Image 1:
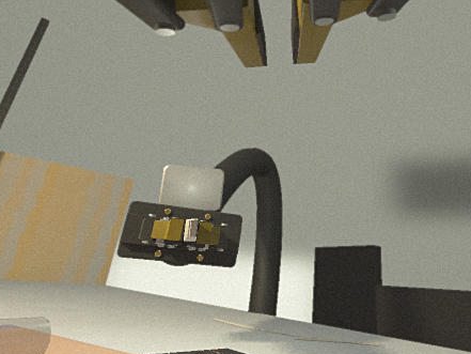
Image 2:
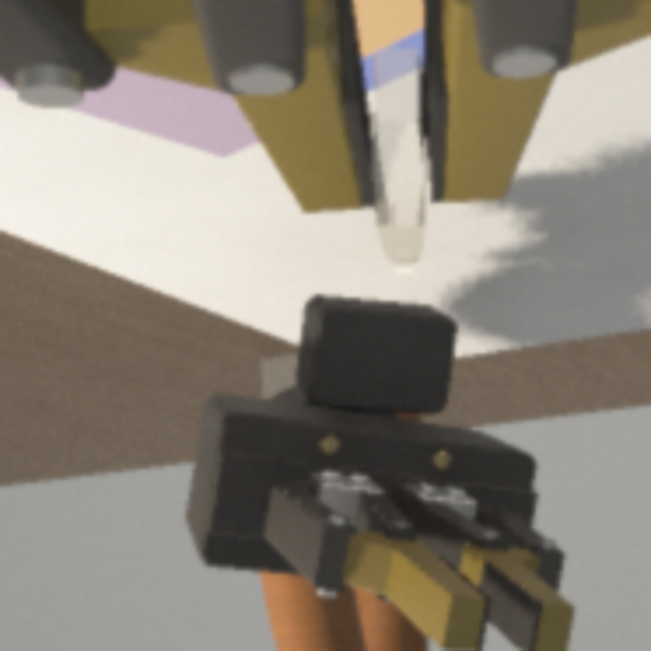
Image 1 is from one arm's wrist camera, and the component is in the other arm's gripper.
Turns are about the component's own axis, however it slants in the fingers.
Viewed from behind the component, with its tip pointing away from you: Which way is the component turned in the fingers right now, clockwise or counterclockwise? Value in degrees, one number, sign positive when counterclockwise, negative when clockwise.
-5
